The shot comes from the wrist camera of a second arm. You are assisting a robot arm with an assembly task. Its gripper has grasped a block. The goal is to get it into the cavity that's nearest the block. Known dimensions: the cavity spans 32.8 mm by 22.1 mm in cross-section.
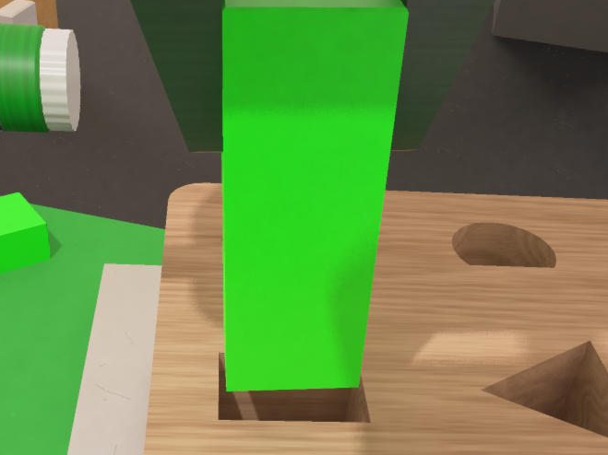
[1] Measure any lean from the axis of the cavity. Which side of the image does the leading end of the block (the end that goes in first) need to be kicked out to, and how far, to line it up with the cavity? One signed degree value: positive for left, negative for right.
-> 3°
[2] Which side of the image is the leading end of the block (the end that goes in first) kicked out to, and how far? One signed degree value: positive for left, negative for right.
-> -3°
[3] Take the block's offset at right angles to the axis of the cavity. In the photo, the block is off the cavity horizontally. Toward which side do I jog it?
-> The right side
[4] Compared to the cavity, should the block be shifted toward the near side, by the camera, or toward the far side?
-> Toward the far side, 2 mm.
